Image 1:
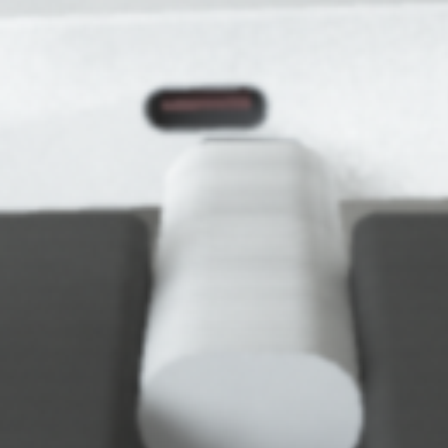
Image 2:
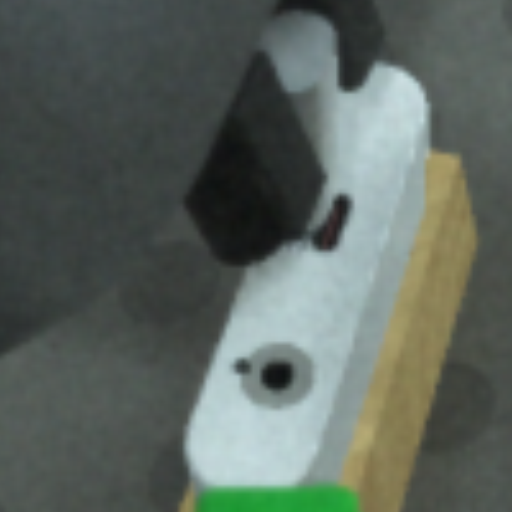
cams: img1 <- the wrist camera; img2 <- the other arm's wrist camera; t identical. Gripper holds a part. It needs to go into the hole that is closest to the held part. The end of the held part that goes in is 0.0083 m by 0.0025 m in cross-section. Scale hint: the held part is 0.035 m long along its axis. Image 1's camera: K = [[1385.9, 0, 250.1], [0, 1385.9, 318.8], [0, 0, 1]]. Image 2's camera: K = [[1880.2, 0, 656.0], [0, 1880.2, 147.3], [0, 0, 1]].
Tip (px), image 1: (251, 151)
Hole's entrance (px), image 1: (206, 108)
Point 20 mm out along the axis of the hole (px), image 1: (197, 229)
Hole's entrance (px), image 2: (331, 222)
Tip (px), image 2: (303, 227)
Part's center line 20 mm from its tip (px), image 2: (297, 132)
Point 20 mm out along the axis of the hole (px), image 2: (325, 128)
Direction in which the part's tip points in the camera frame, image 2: [-0.12, 0.59, 0.80]
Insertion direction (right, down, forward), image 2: [-0.11, 0.59, 0.80]
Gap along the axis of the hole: 2.7 mm
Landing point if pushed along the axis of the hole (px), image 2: (304, 239)
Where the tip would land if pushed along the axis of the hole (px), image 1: (251, 137)

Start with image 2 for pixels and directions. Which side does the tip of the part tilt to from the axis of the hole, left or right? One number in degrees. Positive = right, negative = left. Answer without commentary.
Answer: -1

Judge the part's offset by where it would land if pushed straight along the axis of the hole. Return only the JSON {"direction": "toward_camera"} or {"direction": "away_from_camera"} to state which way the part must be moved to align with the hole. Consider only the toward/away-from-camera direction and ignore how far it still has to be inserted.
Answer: {"direction": "away_from_camera"}

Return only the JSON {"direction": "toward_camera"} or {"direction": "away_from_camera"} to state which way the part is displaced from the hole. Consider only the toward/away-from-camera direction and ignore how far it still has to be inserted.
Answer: {"direction": "toward_camera"}

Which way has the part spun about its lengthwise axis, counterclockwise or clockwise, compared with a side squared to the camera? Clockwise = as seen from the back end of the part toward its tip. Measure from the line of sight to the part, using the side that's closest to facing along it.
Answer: Clockwise

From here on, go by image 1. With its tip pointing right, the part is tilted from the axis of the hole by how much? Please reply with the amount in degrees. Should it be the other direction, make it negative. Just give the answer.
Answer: 0
